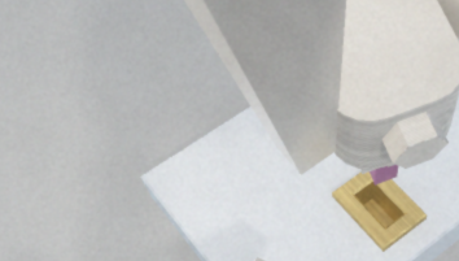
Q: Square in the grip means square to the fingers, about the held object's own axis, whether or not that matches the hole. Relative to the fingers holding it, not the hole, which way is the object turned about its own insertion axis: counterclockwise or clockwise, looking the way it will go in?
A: Clockwise
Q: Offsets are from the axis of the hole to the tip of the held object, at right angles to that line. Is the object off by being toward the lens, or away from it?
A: Toward the lens, 0.9 mm.
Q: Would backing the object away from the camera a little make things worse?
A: No
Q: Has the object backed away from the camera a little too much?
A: No
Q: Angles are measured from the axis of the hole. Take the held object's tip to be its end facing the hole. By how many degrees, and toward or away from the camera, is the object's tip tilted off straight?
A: 7.0 degrees, away from the camera.
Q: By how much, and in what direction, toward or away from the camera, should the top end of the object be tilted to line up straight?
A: 7.0° away from the camera
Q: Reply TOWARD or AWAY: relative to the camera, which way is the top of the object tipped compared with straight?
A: TOWARD
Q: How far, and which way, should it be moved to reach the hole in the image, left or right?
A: 1.0 mm right
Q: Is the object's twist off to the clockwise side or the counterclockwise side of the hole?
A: clockwise
